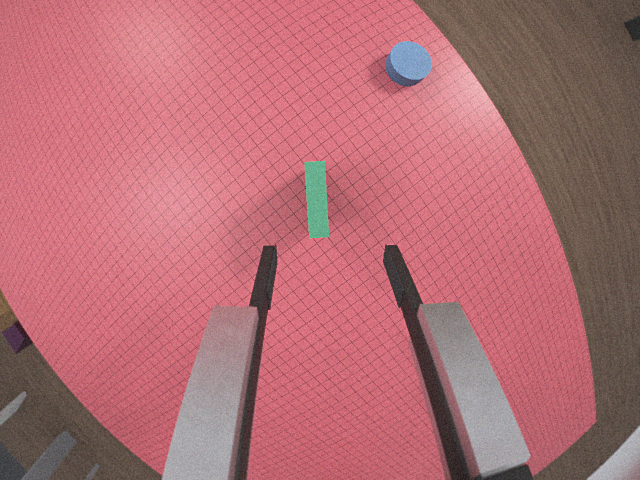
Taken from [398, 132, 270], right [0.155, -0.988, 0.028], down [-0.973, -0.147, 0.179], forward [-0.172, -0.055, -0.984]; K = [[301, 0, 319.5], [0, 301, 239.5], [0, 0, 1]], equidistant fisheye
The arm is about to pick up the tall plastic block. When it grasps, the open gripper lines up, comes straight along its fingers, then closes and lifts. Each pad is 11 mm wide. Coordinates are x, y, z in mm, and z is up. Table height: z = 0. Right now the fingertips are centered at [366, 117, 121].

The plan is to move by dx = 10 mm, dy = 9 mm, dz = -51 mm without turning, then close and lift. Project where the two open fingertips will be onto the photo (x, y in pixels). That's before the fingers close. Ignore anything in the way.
[274, 219] and [356, 219]

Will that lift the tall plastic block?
Yes.

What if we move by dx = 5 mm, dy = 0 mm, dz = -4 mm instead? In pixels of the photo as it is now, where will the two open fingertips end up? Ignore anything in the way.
[279, 242] and [383, 242]

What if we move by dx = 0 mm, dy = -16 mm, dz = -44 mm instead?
[308, 242] and [391, 241]

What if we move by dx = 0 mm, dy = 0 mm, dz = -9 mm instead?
[278, 249] and [380, 249]

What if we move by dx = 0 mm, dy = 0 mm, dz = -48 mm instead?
[285, 237] and [367, 237]

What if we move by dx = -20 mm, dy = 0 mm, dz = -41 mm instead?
[280, 269] and [363, 268]

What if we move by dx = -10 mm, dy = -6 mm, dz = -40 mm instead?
[291, 255] and [375, 254]

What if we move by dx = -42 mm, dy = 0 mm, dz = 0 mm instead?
[268, 327] and [368, 326]

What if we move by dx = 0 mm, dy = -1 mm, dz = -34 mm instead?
[284, 241] and [372, 241]
